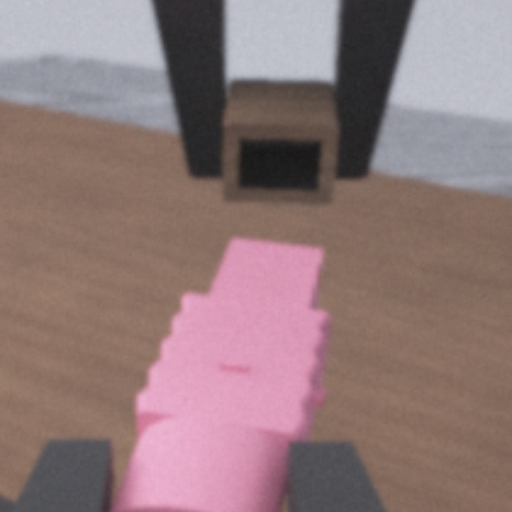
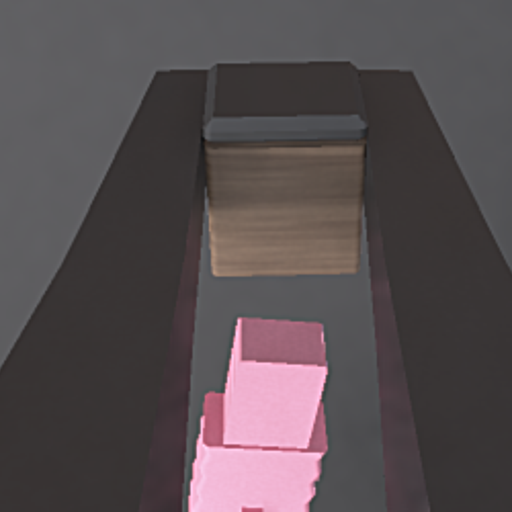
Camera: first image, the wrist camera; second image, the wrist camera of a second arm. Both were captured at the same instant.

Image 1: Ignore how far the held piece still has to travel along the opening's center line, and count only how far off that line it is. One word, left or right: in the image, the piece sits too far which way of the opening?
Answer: left
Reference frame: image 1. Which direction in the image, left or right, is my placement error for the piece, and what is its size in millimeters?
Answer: Left, 0.6 mm
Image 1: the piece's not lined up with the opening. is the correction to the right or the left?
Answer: to the right
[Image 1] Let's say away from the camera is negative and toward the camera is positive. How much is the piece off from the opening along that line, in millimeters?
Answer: -5.3 mm
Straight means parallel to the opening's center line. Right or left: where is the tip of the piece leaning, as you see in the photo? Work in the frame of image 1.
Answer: right
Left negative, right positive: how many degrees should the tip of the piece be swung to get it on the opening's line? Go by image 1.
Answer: -9°
